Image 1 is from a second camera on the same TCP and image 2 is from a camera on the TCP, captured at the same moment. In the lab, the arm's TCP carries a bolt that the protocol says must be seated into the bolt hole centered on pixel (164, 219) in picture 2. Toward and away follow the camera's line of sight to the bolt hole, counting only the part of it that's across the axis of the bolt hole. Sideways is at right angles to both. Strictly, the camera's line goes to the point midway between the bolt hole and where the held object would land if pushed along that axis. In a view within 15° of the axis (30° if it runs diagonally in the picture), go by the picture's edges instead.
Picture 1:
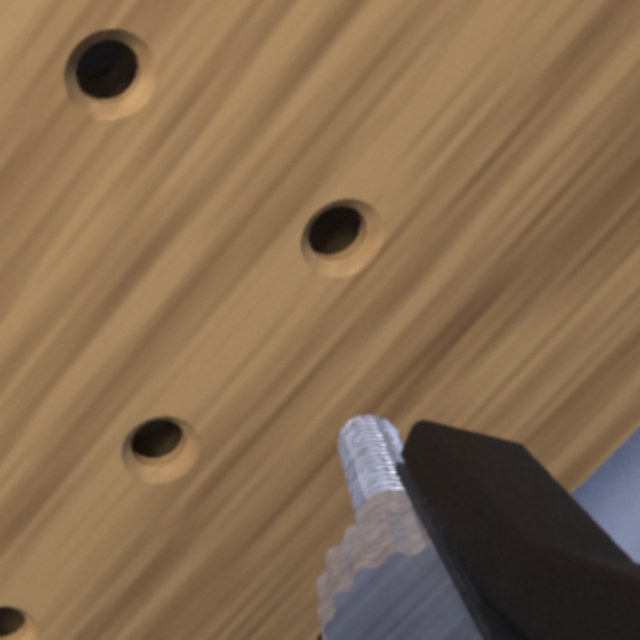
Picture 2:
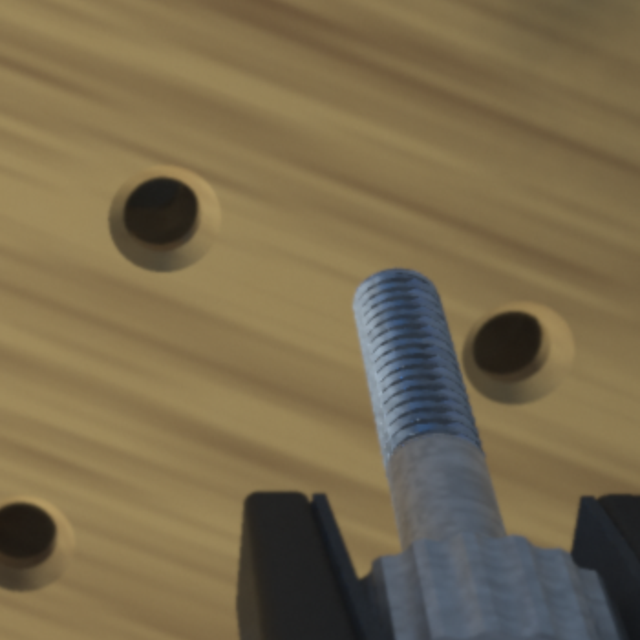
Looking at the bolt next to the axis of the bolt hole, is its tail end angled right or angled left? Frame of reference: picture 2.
left

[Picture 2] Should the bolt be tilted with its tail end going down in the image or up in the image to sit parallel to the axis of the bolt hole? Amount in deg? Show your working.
Tip at [395, 298]
30 mm back along its center line: [456, 556]
If it were straight, that would be at [520, 451]
The difference has a component of 118.6 px down in the image
At about 12.4 px/mm, that's 118.6 / 12.4 = 9.6 mm
Its tail end leans asin(9.6 / 30) = 19° that way, so its tip points up in the image
Answer: up, 19°

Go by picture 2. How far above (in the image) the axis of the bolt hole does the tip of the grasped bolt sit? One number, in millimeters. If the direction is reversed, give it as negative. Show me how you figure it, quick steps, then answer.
Tip at [395, 298], bolt hole at [164, 219]
Gap along the axis ≈ 24.9 mm
Pushed straight in, it lands at [328, 217]
Its miss has a component of 3.7 px up in the image
Scale that way ≈ 8.47 px/mm
Offset = 3.7 / 8.47 = 0.4 mm
Answer: 0.4
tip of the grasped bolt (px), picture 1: [368, 441]
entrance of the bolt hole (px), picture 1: [342, 238]
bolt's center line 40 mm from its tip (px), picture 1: [427, 622]
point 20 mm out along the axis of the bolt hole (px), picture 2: [191, 282]
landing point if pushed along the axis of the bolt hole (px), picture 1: [302, 346]

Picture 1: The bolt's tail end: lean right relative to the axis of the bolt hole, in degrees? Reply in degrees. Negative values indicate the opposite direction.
-6

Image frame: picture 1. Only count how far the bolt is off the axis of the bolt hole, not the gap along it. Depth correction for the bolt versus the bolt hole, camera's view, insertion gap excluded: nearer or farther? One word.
nearer

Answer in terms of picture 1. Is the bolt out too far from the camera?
Yes
